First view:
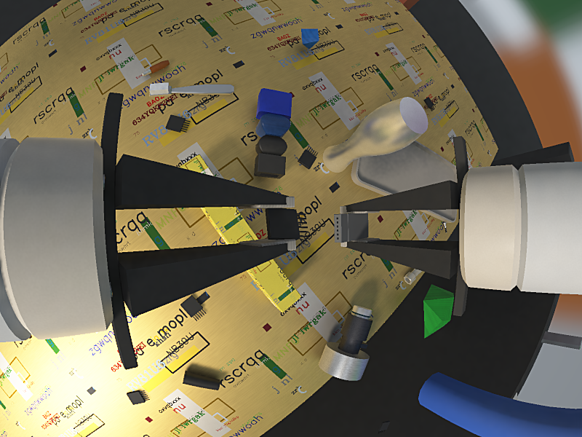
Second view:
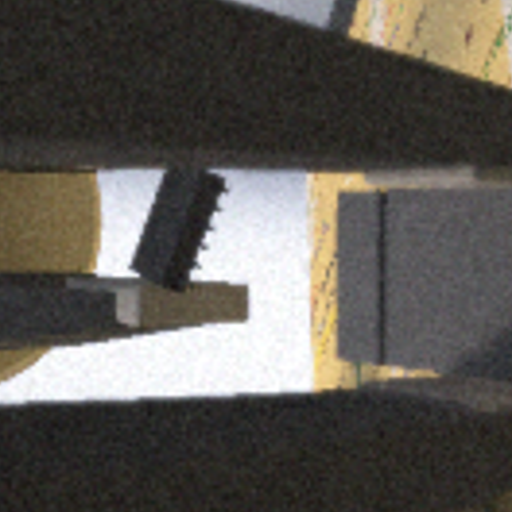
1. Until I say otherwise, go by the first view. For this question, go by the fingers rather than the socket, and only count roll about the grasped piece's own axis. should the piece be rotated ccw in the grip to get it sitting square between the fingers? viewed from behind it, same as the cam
no
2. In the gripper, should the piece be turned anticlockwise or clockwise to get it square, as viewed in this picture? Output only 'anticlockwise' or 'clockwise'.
clockwise
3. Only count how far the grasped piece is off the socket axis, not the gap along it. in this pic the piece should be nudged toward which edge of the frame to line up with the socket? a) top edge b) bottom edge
b
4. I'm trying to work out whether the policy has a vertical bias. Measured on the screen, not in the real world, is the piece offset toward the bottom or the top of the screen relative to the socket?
Top
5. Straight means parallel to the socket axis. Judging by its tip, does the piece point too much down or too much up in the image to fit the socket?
down
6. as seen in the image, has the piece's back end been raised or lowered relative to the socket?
it's been raised.
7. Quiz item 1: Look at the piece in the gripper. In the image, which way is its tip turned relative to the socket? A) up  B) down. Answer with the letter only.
B
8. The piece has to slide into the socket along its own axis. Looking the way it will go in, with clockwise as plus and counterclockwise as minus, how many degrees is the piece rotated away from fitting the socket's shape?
-18°
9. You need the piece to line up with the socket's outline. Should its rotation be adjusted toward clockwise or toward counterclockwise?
It should be adjusted toward clockwise.
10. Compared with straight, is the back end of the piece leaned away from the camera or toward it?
Away from the camera
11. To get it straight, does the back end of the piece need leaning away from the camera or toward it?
Toward the camera
